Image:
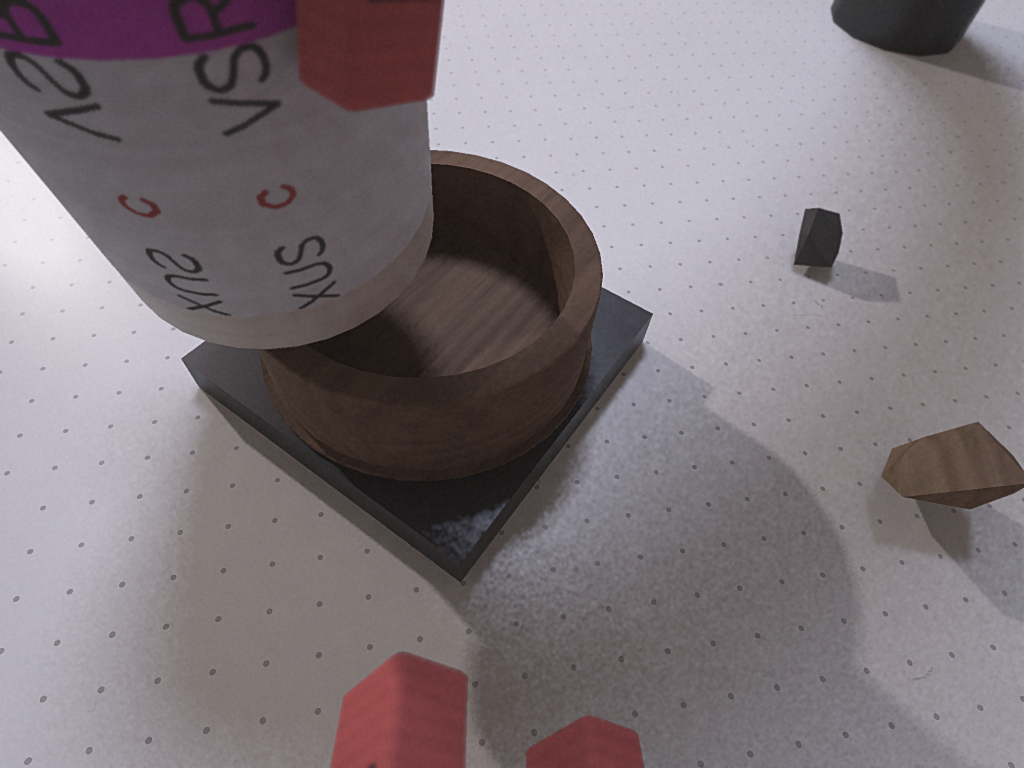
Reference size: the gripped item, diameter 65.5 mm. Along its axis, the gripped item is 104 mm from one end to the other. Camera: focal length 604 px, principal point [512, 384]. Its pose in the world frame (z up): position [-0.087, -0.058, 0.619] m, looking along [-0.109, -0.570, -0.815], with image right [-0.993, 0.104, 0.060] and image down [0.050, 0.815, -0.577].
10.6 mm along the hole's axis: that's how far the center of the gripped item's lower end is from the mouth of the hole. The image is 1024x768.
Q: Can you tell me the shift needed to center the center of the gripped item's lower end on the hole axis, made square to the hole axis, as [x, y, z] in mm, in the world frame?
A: [-30.0, -0.6, 0.0]

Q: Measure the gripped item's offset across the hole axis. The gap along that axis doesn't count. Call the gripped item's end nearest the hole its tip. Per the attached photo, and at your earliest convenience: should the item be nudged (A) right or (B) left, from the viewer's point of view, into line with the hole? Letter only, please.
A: A

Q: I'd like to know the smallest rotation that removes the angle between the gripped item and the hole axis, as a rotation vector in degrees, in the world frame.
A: [9, 0, 0]

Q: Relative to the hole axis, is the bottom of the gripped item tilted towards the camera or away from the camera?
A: away

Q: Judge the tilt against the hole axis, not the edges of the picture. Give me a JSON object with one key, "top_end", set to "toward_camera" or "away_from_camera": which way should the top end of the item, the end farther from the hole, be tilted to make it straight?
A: {"top_end": "away_from_camera"}

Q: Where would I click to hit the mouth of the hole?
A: [424, 255]

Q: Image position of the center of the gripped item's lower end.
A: [284, 224]

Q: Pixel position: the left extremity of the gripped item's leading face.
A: [135, 246]

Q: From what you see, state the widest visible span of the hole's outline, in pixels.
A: 308

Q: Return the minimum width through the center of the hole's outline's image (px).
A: 213

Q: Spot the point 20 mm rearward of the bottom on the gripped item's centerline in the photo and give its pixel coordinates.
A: [257, 154]

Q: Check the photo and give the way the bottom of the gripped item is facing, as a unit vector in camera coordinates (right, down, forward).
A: [-0.08, 0.44, 0.89]

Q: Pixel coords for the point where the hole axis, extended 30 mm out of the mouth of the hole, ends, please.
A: [415, 143]

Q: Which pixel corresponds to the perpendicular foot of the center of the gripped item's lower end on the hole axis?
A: [421, 220]

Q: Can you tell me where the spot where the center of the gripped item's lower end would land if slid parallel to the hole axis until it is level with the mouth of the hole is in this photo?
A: [295, 260]
